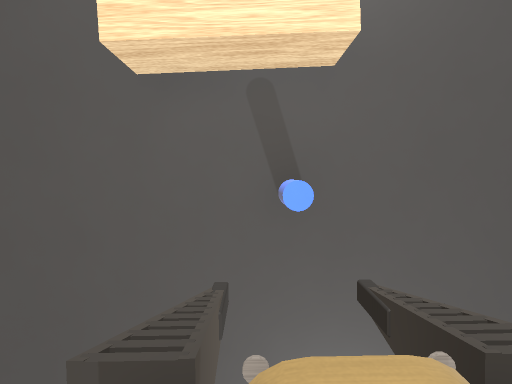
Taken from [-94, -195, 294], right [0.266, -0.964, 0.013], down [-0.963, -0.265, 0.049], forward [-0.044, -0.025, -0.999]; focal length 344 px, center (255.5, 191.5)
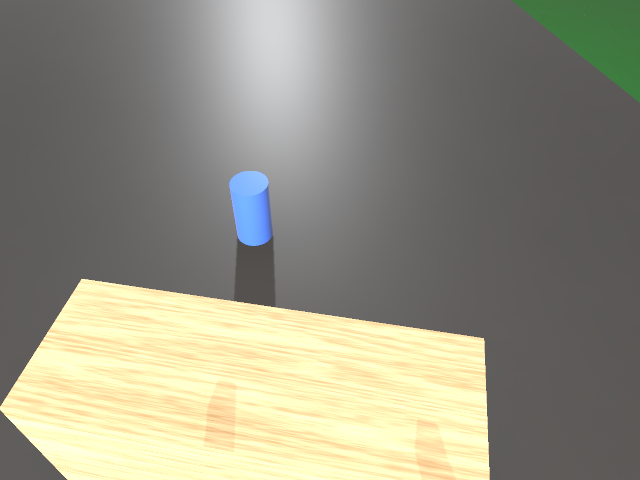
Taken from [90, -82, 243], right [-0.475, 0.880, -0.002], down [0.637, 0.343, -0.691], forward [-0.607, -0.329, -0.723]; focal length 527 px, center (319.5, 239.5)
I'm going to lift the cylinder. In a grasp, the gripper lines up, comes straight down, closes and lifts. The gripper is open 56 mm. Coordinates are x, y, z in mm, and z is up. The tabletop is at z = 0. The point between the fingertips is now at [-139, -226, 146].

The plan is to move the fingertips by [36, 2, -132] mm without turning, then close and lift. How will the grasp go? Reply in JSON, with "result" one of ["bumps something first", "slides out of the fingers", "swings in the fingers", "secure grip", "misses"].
{"result": "secure grip"}

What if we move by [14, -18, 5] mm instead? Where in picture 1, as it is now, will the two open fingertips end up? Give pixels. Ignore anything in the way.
[277, 276] and [409, 274]

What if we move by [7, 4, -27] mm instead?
[227, 258] and [336, 257]

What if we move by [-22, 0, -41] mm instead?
[223, 305] and [323, 303]

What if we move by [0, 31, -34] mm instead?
[176, 255] and [281, 253]

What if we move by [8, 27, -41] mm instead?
[190, 241] and [291, 239]

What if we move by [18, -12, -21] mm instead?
[265, 250] and [377, 248]

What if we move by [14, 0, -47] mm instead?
[240, 241] and [338, 239]

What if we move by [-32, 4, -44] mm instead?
[211, 317] and [310, 315]
